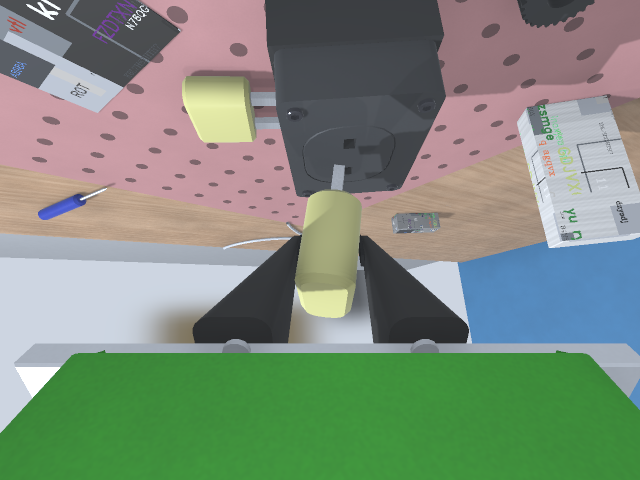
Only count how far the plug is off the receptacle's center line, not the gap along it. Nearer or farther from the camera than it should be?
farther

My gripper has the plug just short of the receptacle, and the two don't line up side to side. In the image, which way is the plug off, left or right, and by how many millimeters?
Left, 5 mm

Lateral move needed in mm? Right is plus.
5 mm

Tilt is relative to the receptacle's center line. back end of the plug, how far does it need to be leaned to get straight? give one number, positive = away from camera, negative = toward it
+12.3°

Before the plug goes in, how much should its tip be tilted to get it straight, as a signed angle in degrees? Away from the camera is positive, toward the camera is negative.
-12.3°

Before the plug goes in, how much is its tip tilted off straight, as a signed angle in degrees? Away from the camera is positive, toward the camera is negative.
+12.3°

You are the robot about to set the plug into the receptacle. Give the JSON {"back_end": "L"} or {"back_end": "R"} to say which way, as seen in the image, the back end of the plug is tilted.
{"back_end": "L"}

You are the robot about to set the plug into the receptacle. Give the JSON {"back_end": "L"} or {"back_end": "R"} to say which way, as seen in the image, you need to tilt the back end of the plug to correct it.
{"back_end": "R"}
